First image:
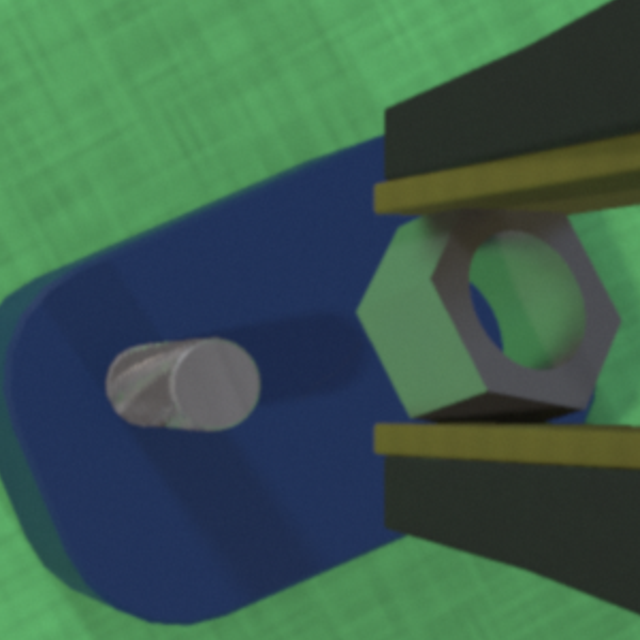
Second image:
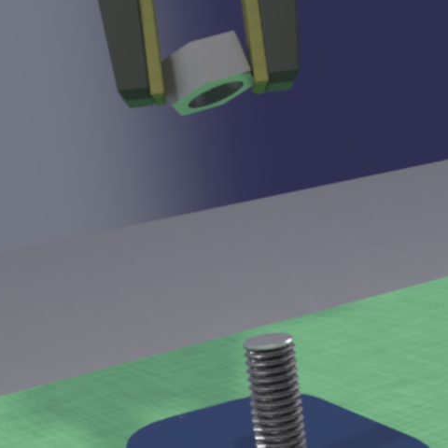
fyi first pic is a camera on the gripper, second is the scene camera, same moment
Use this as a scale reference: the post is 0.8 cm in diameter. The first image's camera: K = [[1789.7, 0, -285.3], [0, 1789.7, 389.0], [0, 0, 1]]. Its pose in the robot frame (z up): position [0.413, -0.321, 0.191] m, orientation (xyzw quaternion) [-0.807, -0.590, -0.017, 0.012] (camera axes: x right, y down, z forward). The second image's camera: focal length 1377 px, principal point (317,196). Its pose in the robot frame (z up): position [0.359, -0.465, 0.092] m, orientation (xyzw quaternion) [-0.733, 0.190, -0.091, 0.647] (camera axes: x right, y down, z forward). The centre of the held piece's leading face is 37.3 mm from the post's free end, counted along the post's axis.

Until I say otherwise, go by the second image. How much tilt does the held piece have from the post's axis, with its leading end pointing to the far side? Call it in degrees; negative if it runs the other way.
-18

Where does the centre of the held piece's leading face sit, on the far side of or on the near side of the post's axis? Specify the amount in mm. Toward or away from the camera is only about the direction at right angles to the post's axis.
2.8 mm to the far side

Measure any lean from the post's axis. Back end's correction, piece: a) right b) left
a
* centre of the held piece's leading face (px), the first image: (447,332)
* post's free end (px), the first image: (216,384)
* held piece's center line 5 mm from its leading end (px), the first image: (505,308)
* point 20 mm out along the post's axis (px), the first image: (303,383)
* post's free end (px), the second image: (268,339)
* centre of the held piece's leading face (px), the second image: (215,94)
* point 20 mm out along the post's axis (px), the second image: (252,208)
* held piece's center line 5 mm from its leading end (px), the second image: (203,64)
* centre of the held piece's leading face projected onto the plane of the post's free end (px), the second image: (246,337)
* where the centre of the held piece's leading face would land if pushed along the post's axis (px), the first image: (250,346)

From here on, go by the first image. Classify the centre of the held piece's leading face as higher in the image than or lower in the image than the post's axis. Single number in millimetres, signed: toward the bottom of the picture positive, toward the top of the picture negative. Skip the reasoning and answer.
-3.1

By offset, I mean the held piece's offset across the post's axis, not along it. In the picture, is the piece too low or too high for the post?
It's too high in the picture.

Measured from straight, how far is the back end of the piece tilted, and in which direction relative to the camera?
19°, away from the camera
